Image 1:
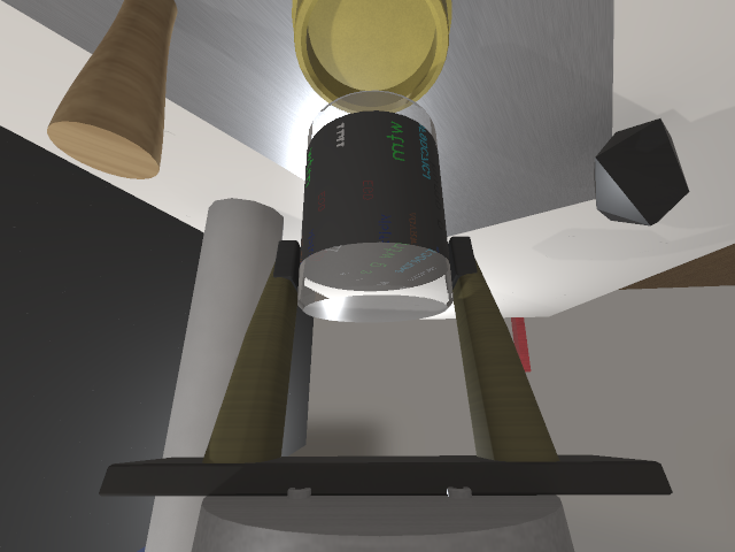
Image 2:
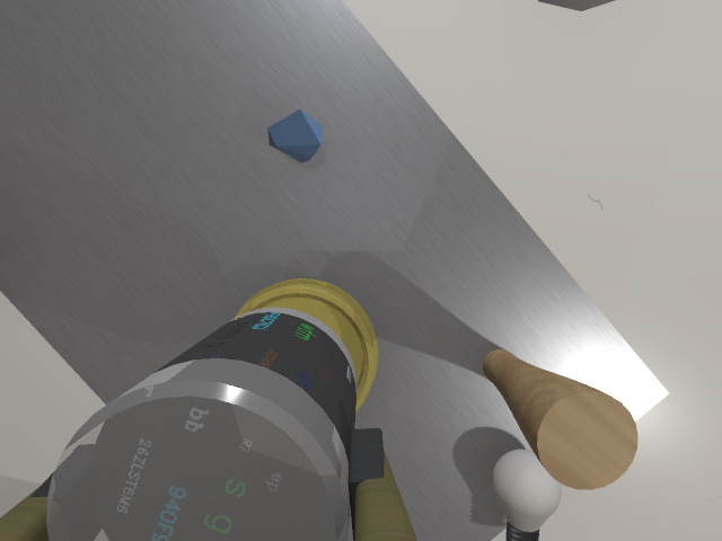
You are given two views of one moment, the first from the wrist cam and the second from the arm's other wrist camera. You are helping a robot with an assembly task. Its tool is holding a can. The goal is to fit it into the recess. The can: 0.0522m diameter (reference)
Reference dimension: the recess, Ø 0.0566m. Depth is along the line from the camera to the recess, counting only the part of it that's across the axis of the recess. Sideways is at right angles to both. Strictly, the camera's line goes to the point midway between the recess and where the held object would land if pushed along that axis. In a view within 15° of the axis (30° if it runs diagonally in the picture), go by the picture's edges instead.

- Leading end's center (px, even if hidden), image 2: [278, 384]
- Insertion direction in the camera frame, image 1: [0.01, -0.96, 0.27]
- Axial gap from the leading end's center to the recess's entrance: 4.14 cm
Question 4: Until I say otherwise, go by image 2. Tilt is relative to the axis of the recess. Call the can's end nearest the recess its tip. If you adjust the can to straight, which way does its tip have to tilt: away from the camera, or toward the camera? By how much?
Away from the camera, 2 degrees
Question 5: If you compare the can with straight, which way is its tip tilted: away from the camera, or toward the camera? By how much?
Toward the camera, 2 degrees
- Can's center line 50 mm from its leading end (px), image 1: [374, 255]
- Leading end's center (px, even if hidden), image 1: [371, 143]
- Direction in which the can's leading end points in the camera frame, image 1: [-0.01, -0.95, 0.31]
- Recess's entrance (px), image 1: [371, 57]
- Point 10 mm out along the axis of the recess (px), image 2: [294, 370]
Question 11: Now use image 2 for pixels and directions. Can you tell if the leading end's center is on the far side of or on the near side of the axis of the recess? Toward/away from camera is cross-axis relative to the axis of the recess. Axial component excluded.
Near side
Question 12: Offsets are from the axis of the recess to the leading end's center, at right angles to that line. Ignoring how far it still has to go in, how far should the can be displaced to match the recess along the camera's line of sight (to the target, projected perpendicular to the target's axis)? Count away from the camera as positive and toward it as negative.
+3.9 mm
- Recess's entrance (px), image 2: [297, 363]
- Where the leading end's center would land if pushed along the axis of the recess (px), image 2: [295, 352]
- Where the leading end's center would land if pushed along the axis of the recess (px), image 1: [372, 67]
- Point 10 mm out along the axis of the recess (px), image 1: [371, 74]
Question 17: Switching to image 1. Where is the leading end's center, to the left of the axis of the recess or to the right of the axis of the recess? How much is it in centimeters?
Right, 0.06 cm
